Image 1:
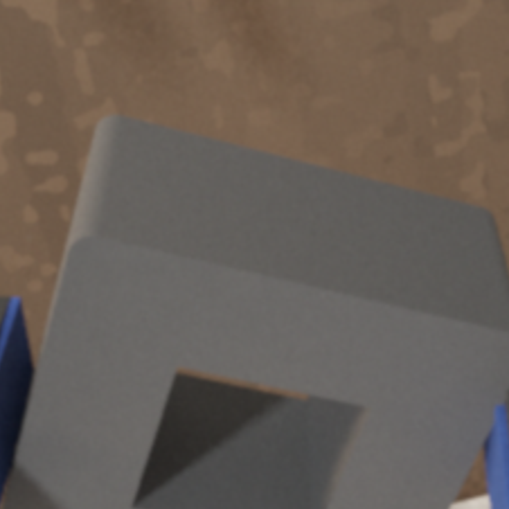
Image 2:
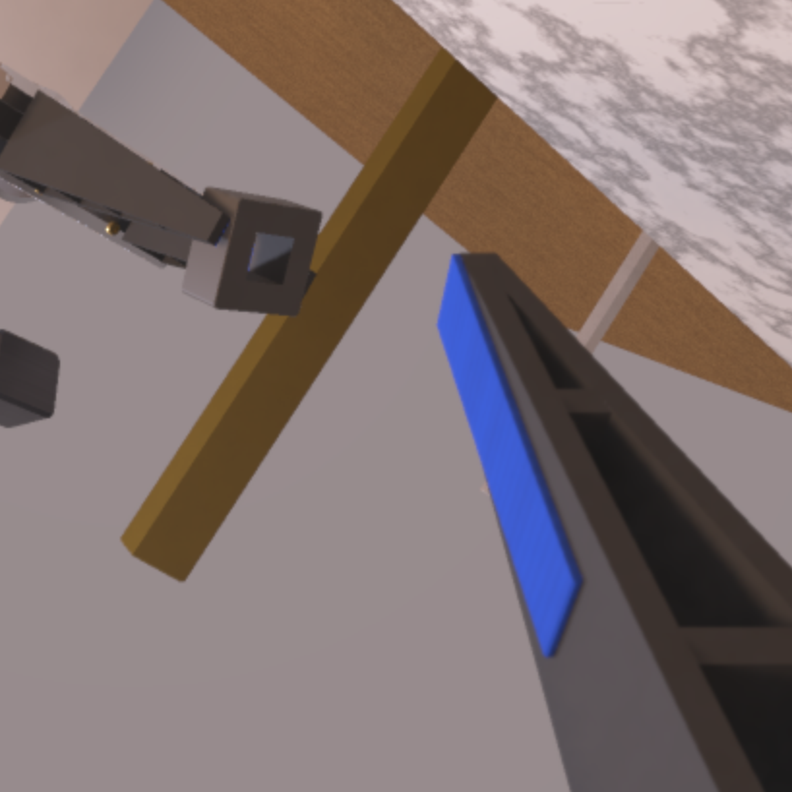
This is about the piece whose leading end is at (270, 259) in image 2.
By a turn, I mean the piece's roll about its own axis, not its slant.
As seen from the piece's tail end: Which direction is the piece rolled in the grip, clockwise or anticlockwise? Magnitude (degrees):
18.4° clockwise
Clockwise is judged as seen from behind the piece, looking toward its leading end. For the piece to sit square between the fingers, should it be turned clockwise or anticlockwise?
Anticlockwise
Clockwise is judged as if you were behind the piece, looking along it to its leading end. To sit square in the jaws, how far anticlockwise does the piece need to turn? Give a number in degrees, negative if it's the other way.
18.4
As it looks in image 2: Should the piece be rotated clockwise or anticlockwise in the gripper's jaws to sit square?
Clockwise
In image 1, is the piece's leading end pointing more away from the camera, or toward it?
Away
